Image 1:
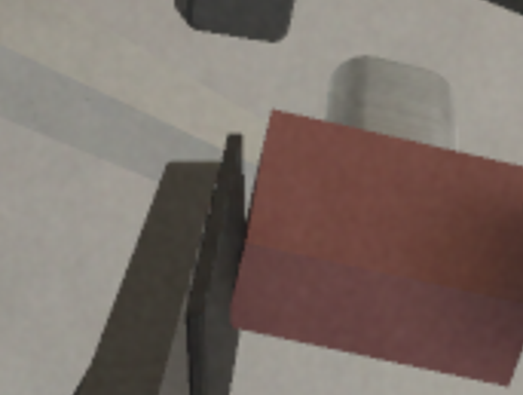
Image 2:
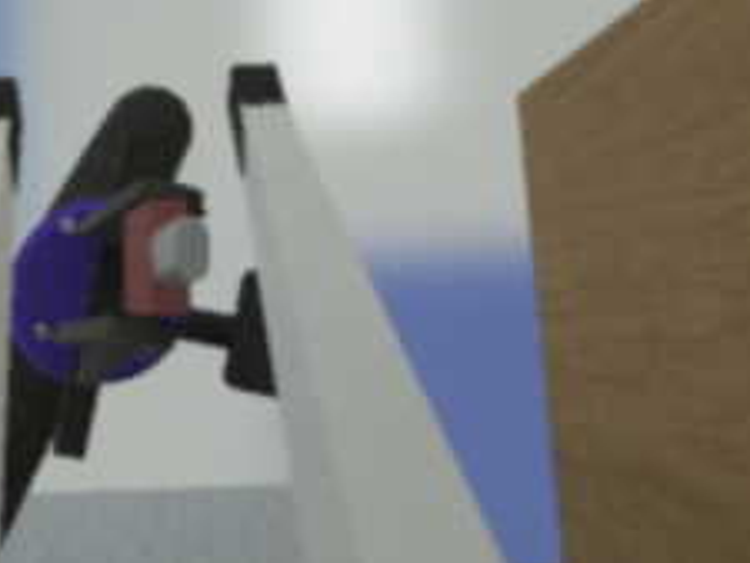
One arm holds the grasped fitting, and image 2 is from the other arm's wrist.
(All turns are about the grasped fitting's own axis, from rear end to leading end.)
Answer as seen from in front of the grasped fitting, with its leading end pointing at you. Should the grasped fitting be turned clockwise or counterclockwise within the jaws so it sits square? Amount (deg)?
Clockwise, 13 deg
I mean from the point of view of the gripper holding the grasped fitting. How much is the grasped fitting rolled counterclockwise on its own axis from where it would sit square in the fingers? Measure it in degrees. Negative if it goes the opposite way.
-13
